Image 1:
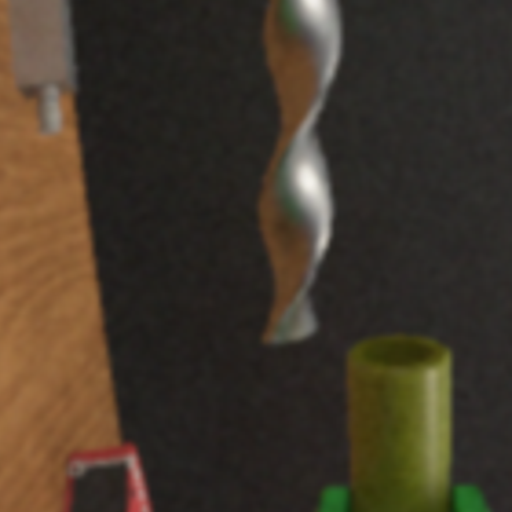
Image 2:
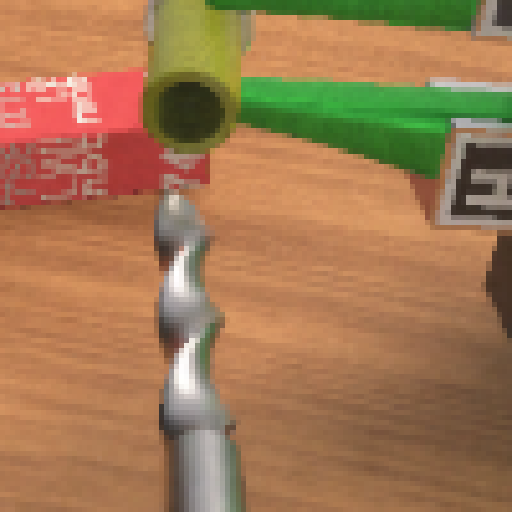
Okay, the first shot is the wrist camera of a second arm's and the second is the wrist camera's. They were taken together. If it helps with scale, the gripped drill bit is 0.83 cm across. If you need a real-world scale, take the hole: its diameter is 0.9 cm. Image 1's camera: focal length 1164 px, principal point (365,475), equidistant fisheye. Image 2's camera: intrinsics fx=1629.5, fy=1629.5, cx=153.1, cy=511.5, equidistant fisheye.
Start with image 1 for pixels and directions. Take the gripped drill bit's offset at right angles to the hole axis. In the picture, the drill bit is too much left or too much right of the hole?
Too much left
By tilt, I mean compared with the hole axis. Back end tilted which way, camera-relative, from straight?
Toward the camera.
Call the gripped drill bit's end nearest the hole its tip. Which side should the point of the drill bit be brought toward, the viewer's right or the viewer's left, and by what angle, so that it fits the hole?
The viewer's right, 5°
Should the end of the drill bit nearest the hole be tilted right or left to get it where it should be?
right
